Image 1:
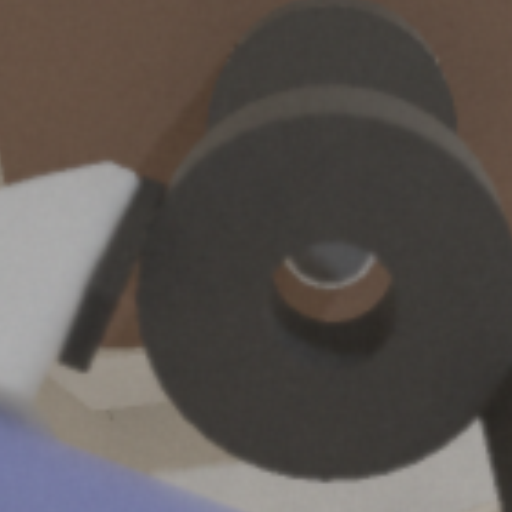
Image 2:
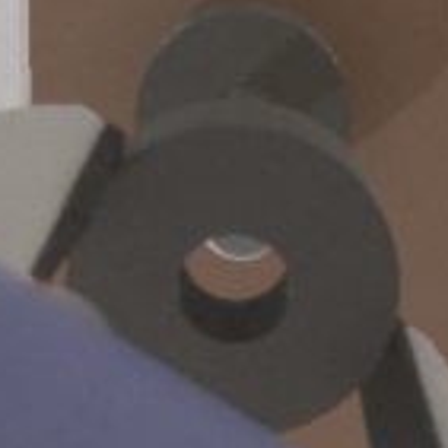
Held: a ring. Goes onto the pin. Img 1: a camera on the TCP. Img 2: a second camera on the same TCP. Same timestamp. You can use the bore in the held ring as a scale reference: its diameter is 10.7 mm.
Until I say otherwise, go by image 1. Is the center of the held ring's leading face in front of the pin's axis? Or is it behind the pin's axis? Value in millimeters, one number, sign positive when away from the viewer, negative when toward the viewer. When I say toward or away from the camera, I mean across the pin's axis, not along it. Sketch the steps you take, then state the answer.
Image 1: leading end at [332, 263], pin at [329, 243]
Image 2: leading end at [236, 250], pin at [241, 221]
Let g be the gap along the axis, d the offset away from image 1's camera, and s the offset to the right in image 1
s ≈ 0.3 mm
In image 1 it looks 1.8 mm out along the axis: 0.28 g + 0.96 d = 1.8
In image 2 it looks 2.9 mm out along the axis: 0.3 g - 0.94 d - 0.18 s = 2.9
Solving: g = 8.2 mm, d = -0.5 mm
So: -0.5

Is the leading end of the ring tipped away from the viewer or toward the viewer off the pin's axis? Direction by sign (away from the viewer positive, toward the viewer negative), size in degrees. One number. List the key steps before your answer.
Leading end at [332, 263]
10 mm back along its center line: [331, 300]
If it were straight, that would be at [331, 300]
The difference has a component of 0.2 px away from the viewer
At about 11.77 px/mm, that's 0.2 / 11.77 = 0.0 mm
Its back end leans asin(0.0 / 10) = 0° that way
So: 0
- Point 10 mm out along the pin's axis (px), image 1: [327, 276]
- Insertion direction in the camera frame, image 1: [-0.04, -0.39, 0.92]
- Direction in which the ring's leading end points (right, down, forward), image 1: [-0.04, -0.40, 0.92]
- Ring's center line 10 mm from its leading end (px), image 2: [234, 284]
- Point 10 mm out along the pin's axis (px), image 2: [240, 251]
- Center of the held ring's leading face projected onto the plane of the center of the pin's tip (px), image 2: [237, 226]
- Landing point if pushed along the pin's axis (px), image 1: [332, 237]
